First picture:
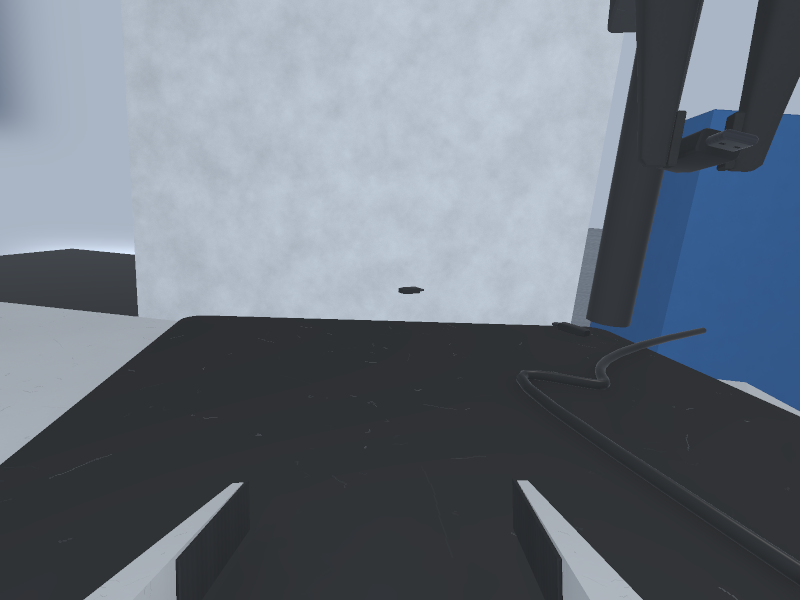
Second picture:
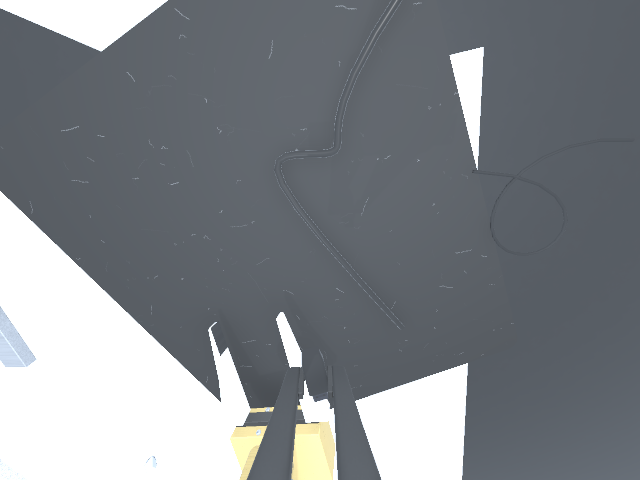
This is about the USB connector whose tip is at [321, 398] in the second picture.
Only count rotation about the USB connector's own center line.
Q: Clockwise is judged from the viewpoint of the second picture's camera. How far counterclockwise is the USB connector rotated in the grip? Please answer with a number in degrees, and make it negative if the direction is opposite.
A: 10
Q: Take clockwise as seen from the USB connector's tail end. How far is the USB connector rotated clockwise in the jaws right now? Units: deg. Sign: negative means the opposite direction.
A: -10
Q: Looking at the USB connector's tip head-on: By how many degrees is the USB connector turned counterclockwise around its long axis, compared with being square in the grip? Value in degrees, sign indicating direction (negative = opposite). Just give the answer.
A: -10
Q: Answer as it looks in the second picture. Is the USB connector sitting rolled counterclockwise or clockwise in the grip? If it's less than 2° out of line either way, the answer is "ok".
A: counterclockwise
